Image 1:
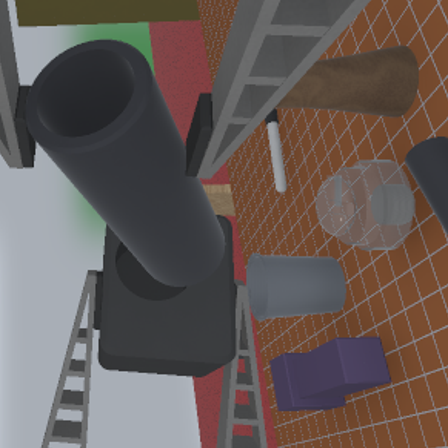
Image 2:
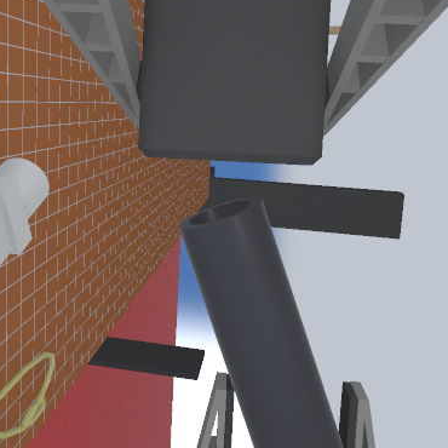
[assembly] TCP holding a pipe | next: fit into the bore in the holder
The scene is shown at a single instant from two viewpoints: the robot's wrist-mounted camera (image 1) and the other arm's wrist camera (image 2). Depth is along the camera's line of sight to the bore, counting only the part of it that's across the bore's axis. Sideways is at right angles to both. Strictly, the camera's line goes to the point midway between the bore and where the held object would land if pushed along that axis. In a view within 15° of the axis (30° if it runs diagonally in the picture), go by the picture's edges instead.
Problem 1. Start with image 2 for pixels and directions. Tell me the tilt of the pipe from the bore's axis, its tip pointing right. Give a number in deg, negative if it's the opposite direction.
-21.1
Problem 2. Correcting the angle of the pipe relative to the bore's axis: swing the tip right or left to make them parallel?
right
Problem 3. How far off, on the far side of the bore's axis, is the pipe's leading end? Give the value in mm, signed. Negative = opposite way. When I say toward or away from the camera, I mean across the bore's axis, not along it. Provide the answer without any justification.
0
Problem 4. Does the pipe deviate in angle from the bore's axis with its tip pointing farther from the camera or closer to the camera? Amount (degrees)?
3.0° closer
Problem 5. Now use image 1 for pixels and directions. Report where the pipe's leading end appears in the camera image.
(181, 246)
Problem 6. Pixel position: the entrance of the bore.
(154, 261)
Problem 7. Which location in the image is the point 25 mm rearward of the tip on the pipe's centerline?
(160, 212)
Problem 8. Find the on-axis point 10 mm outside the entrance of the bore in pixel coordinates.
(158, 252)
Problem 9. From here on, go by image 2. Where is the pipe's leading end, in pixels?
(219, 212)
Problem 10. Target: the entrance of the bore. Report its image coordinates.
(244, 157)
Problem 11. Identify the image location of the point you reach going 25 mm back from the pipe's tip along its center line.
(246, 292)
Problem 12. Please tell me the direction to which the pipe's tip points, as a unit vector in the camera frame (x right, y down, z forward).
[-0.32, -0.95, -0.06]
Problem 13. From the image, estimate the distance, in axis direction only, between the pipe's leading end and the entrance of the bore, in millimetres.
16
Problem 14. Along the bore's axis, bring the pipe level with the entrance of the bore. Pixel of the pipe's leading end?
(222, 156)
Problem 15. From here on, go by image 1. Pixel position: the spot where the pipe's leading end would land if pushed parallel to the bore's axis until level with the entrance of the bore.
(174, 261)
